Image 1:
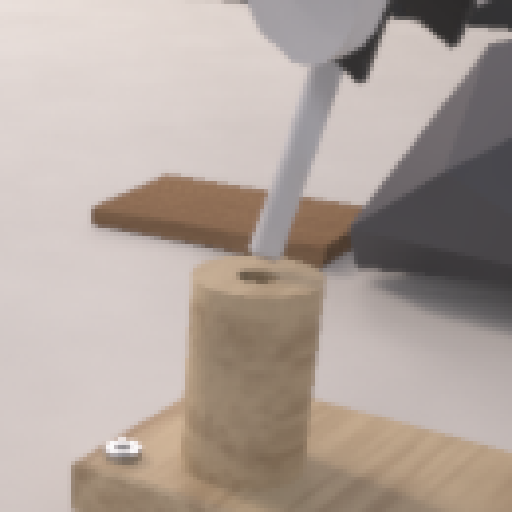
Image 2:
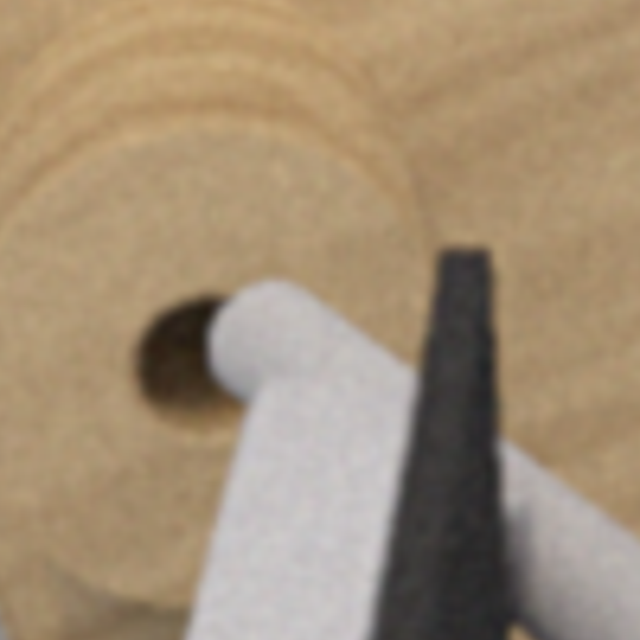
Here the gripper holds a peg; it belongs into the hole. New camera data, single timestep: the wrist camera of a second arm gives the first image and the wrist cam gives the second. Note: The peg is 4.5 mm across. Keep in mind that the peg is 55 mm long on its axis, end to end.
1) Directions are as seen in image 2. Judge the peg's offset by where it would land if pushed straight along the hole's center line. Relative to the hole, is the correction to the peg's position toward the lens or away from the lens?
Away from the lens
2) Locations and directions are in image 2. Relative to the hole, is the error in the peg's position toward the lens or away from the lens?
Toward the lens
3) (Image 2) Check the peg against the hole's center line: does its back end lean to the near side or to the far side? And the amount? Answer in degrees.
3 degrees to the far side
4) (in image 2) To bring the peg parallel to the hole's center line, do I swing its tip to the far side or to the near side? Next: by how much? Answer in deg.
3 degrees to the far side
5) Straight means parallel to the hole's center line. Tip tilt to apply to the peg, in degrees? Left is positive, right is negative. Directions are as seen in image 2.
-17°
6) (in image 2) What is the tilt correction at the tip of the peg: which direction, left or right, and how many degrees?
Right, 17°
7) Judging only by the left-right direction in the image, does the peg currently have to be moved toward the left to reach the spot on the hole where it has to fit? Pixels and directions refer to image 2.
Yes
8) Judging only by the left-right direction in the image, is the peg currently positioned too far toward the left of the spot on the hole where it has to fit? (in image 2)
No
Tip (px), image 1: [263, 257]
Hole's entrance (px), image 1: [258, 275]
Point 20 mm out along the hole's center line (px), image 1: [271, 127]
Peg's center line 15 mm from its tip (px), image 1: [299, 150]
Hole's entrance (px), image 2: [206, 368]
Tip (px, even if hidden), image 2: [262, 336]
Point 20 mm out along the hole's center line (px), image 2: [216, 530]
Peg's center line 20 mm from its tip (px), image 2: [455, 488]
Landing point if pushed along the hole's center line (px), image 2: [261, 324]
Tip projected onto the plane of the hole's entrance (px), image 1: [262, 270]
